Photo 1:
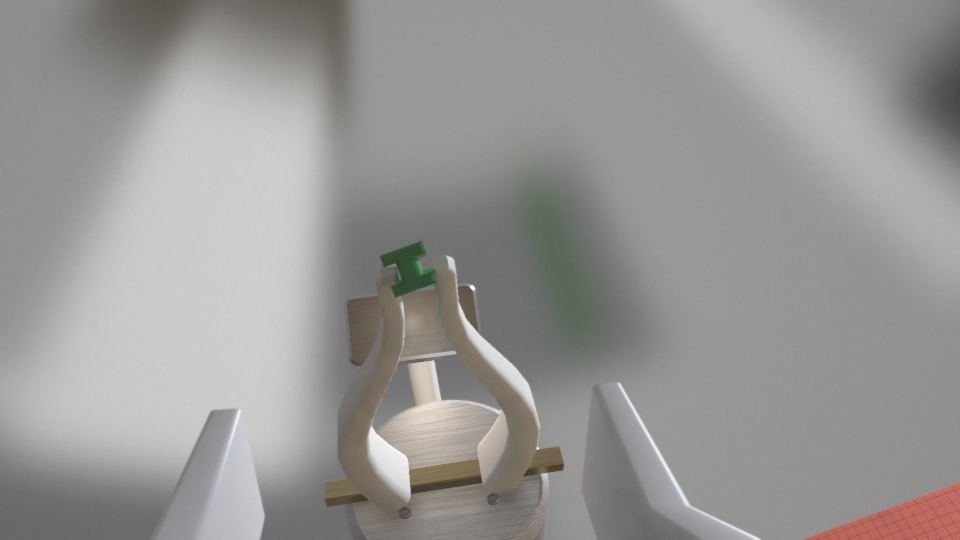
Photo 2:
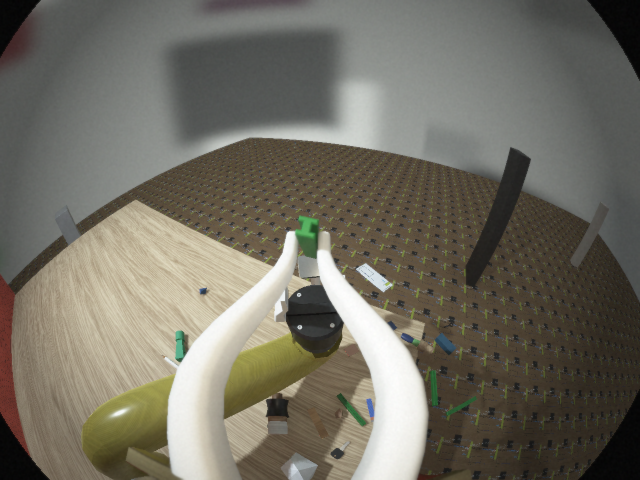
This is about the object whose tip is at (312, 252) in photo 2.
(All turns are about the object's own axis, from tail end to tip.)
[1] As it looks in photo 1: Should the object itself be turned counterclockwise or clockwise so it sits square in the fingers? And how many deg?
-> Clockwise, 13 deg

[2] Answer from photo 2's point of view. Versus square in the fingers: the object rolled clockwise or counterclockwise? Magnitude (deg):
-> Clockwise, 13 deg

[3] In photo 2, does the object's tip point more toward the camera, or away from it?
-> Away

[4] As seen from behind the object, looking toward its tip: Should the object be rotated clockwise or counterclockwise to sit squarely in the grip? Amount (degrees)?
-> Counterclockwise, 13 deg
